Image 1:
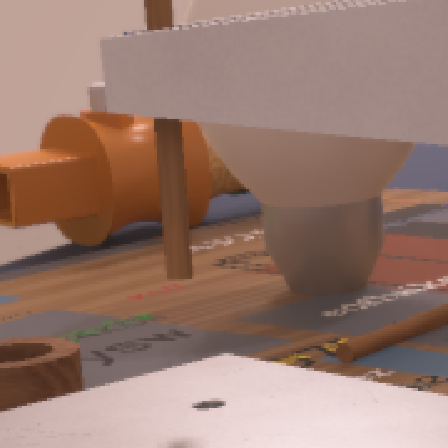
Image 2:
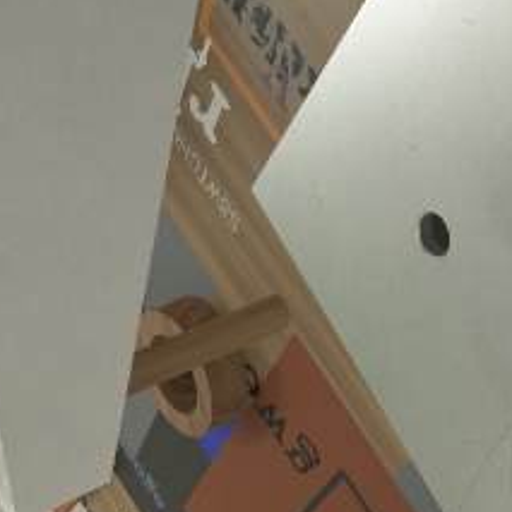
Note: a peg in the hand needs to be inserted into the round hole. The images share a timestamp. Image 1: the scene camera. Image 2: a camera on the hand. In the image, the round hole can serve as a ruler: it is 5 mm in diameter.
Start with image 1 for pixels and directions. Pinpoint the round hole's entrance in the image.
(208, 404)

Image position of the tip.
(179, 277)

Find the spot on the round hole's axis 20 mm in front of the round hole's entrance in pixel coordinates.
(197, 279)

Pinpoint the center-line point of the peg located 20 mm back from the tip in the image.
(169, 150)

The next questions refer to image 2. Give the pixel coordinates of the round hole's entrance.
(432, 235)

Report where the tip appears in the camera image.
(279, 312)

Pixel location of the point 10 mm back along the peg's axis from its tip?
(206, 342)

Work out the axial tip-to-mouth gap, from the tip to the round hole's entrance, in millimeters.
19.7 mm

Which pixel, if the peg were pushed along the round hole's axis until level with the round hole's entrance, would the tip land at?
(409, 254)

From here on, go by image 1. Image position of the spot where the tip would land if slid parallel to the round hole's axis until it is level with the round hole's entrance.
(191, 399)

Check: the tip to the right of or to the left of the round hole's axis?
Left

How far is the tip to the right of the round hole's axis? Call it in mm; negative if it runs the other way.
-2.6

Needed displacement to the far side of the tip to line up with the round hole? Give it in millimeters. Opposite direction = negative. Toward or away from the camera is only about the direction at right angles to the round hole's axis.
-4.4

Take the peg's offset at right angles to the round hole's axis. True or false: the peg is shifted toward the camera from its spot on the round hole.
False

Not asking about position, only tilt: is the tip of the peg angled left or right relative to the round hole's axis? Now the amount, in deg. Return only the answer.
Left, 1°

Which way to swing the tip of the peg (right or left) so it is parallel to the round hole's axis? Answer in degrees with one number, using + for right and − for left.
1

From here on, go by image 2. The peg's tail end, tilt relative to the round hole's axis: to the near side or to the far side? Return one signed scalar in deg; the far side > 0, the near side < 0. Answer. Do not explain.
0
